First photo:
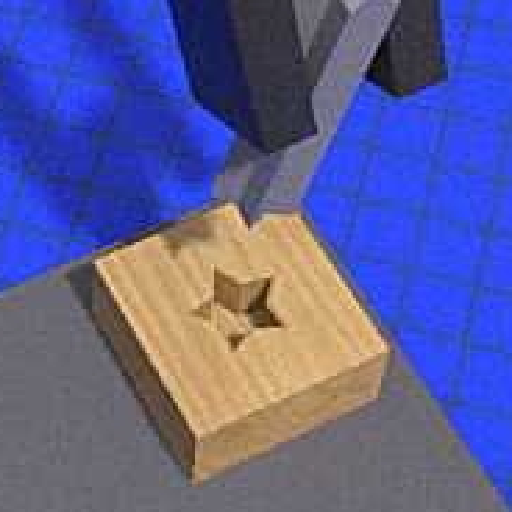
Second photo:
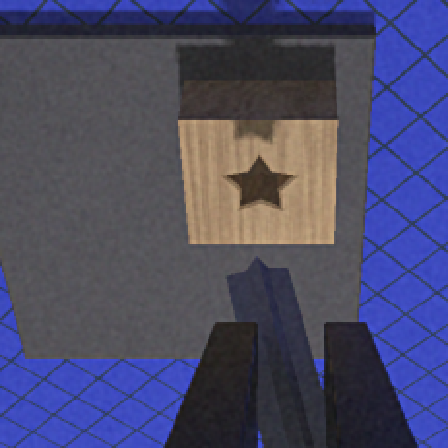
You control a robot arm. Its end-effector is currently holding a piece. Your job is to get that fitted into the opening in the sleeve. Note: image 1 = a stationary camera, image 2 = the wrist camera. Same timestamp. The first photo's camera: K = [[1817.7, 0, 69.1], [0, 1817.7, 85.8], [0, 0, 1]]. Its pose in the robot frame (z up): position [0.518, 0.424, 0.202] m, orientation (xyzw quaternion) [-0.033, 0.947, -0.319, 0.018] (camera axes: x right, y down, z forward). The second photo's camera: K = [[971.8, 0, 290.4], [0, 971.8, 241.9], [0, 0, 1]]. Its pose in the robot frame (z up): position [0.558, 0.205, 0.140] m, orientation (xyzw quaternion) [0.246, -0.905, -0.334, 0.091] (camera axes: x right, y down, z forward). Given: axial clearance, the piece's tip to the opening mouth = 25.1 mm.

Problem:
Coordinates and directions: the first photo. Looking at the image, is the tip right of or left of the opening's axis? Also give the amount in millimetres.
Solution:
0.0 mm
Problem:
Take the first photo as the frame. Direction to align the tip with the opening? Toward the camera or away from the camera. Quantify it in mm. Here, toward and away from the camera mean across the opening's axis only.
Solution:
toward, 0.1 mm
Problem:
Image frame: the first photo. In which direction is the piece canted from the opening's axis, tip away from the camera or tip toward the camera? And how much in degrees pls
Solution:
toward, 4°
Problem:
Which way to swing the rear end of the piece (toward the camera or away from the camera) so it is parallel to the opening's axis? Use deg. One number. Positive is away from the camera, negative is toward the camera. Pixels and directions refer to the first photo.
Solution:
-4
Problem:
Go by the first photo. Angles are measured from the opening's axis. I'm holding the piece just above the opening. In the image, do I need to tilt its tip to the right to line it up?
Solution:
Yes
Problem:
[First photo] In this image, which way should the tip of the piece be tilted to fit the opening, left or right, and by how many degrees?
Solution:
Right, 11 degrees
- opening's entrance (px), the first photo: [238, 304]
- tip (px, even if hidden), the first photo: [251, 196]
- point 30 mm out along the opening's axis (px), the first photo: [254, 174]
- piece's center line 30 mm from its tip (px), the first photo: [326, 34]
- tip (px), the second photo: [256, 277]
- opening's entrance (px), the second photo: [259, 185]
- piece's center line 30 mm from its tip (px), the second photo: [293, 424]
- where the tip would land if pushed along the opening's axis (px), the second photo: [260, 185]
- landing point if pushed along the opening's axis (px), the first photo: [238, 303]
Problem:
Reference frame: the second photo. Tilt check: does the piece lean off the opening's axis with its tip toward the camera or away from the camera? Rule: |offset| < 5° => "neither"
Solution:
neither
